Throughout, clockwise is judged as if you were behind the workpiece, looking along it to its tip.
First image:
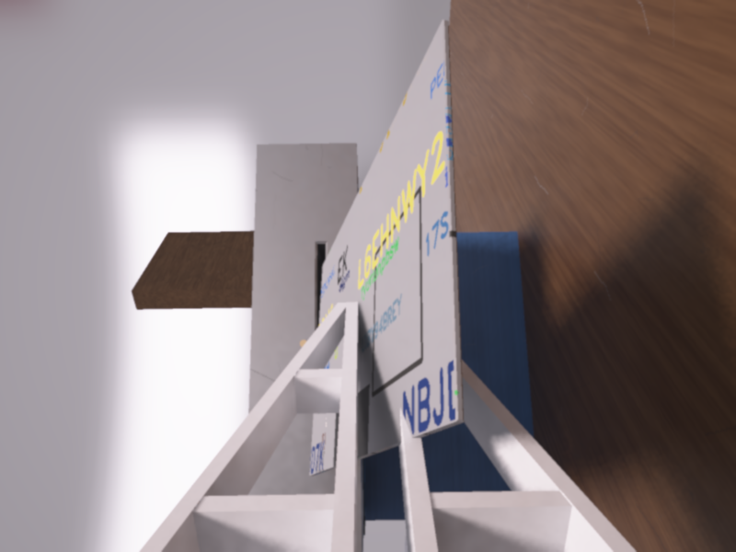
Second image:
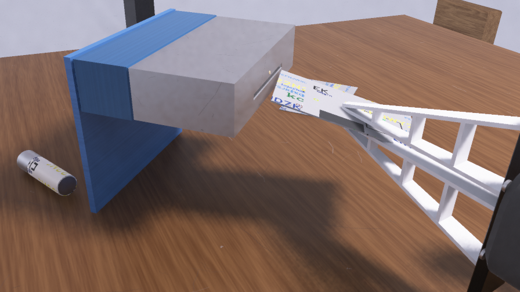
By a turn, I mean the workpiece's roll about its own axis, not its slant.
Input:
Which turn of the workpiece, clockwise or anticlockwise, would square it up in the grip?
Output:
anticlockwise
